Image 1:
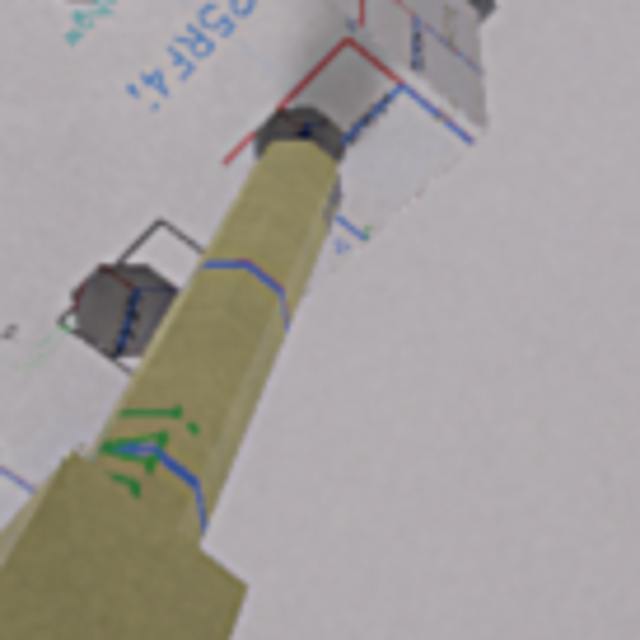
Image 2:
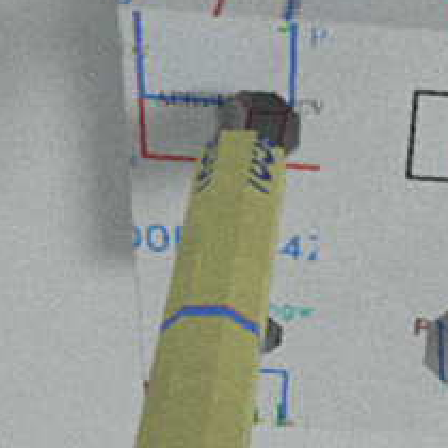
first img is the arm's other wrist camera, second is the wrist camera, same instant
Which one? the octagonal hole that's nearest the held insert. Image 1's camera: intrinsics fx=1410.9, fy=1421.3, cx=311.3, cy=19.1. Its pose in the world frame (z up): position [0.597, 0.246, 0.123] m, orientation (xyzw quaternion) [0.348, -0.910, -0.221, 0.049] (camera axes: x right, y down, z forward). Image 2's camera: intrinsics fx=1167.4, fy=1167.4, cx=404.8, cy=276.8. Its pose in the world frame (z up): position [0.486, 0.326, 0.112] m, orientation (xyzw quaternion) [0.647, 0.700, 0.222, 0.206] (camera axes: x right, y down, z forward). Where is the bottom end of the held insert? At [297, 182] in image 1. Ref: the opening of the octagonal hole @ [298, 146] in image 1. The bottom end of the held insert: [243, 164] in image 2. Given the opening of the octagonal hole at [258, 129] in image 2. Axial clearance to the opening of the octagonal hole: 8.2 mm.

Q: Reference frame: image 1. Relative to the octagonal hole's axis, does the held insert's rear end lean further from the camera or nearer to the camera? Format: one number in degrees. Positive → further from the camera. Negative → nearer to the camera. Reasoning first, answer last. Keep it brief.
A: Leading end at [297, 182]
50 mm back along its center line: [150, 481]
If it were straight, that would be at [245, 558]
The difference has a component of 53.8 px nearer to the camera
At about 10.36 px/mm, that's 53.8 / 10.36 = 5.2 mm
Its rear end leans asin(5.2 / 50) = 6° that way, so its leading end points further from the camera
=> -6
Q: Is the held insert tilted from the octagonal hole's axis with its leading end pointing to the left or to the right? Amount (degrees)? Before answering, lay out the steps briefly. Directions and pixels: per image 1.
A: Leading end at [297, 182]
50 mm back along its center line: [150, 481]
If it were straight, that would be at [245, 558]
The difference has a component of 104.1 px to the left
At about 13.92 px/mm, that's 104.1 / 13.92 = 7.5 mm
Its rear end leans asin(7.5 / 50) = 9° that way, so its leading end points to the right
=> 9° right
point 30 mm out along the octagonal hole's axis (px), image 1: [273, 319]
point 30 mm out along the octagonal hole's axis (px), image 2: [225, 276]
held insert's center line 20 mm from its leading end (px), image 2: [220, 294]
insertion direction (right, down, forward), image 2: [0.00, -0.58, 0.82]
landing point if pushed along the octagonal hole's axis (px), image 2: [251, 129]
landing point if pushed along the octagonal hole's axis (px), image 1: [302, 142]
